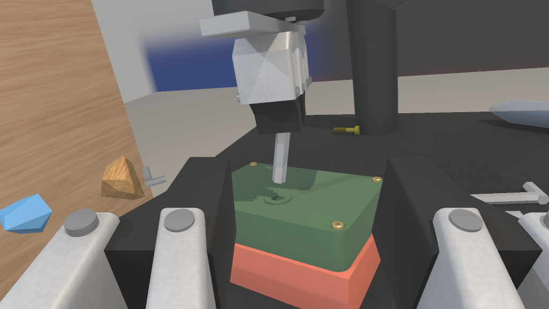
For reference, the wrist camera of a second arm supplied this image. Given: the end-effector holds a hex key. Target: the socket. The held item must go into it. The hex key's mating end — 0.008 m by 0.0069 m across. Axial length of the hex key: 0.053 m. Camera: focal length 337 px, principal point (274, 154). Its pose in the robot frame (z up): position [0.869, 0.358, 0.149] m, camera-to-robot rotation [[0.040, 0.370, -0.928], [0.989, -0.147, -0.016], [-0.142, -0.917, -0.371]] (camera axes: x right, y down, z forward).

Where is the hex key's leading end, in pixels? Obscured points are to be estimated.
(278, 181)
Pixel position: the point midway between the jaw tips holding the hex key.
(283, 127)
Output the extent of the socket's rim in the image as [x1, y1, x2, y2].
[271, 194, 283, 200]
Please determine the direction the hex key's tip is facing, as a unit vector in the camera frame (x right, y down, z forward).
[-0.08, 0.94, 0.34]
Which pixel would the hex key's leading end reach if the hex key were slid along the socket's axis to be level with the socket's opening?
(280, 198)
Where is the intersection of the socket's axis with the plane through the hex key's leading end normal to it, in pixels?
(276, 180)
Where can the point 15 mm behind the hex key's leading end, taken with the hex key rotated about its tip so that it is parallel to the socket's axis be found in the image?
(276, 157)
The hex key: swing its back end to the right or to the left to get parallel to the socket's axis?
Left
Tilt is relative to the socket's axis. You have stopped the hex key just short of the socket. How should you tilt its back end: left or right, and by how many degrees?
Left, 9°
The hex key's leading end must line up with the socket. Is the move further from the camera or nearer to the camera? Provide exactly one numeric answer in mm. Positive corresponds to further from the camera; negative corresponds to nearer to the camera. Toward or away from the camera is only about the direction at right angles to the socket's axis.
1.5
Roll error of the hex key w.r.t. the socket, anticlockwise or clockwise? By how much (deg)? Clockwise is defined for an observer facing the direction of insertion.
Unclear from this view: somewhere between 3 degrees clockwise and 32 degrees anticlockwise. I'd look again from closer, or from another side.
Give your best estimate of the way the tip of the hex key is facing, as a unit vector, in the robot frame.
[0.03, -0.22, -0.97]
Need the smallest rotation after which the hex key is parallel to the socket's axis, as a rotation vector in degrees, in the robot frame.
[9, -4, 1]
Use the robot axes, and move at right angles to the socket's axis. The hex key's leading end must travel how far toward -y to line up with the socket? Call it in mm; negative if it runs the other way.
1.5
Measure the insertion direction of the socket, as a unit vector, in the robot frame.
[0.09, -0.06, -0.99]
